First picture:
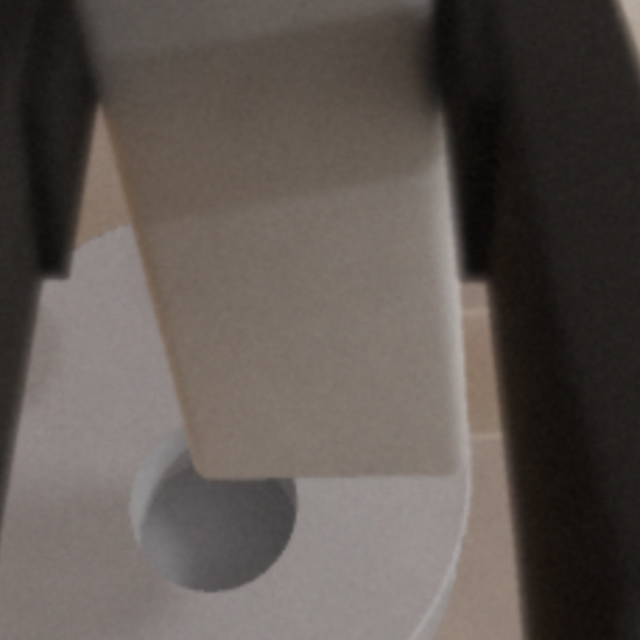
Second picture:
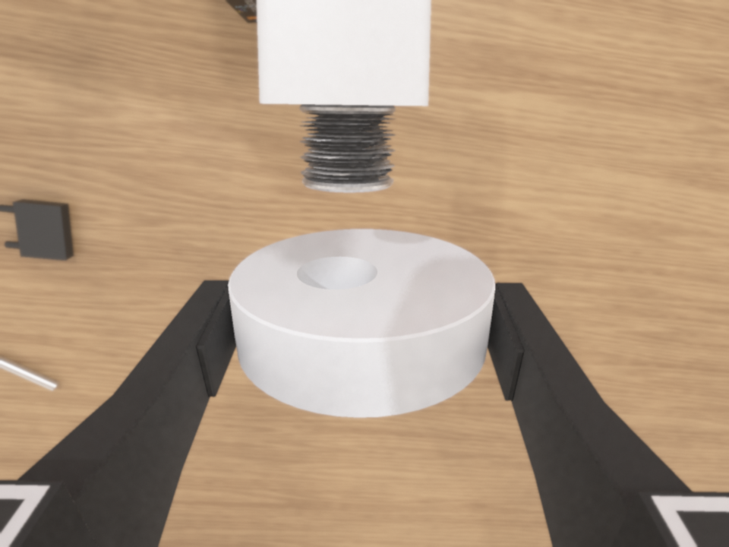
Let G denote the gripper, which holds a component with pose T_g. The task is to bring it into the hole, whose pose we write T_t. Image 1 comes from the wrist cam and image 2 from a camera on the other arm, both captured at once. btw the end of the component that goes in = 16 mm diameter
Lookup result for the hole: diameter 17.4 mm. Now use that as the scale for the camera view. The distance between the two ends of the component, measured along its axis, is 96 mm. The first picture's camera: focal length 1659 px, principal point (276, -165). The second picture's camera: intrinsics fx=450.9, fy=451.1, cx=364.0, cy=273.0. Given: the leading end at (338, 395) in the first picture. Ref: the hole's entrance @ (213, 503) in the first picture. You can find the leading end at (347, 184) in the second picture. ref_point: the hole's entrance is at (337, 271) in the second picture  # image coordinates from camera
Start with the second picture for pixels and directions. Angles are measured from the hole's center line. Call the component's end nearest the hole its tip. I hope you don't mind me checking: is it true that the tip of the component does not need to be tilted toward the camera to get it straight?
Yes
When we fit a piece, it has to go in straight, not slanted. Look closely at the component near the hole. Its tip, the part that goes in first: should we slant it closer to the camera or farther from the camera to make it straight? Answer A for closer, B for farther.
B
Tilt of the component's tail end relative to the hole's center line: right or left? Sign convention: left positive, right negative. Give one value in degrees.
-1
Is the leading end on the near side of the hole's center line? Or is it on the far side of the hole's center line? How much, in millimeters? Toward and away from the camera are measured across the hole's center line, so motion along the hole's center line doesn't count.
near side, 13.1 mm
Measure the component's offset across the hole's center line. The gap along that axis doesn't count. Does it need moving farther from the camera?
Yes.
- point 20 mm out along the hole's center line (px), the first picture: (201, 437)
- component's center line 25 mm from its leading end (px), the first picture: (319, 284)
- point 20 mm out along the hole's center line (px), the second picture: (334, 179)
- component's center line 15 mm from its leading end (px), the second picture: (347, 89)
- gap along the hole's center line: 22.0 mm
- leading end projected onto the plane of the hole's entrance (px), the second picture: (349, 299)
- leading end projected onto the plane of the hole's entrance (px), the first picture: (337, 471)
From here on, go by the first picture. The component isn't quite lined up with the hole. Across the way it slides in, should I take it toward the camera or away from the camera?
toward
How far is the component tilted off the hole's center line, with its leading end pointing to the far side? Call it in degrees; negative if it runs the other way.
-1
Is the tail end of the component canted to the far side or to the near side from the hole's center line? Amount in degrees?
far side, 1 degree
